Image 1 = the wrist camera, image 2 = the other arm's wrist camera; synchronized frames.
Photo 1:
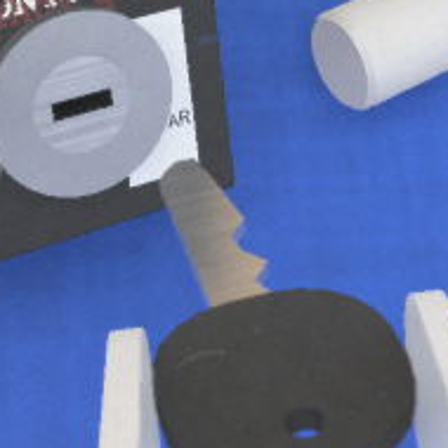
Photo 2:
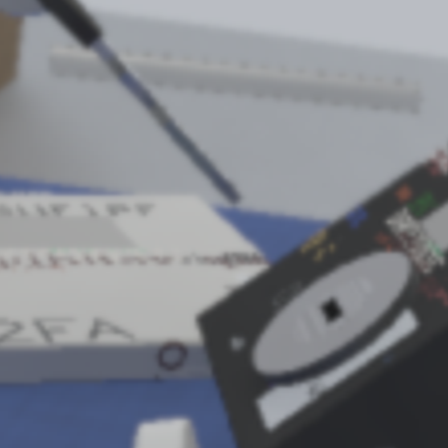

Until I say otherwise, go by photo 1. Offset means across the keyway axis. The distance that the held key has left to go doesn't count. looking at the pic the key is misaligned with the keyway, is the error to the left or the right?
to the right

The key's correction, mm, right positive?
-4.8 mm

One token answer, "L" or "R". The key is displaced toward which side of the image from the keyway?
R

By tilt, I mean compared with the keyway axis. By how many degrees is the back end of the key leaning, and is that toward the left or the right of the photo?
11°, toward the left.

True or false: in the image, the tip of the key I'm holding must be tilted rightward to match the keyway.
False

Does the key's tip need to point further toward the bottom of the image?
Yes

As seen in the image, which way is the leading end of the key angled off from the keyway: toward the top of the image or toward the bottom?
top

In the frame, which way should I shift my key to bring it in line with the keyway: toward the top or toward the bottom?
top
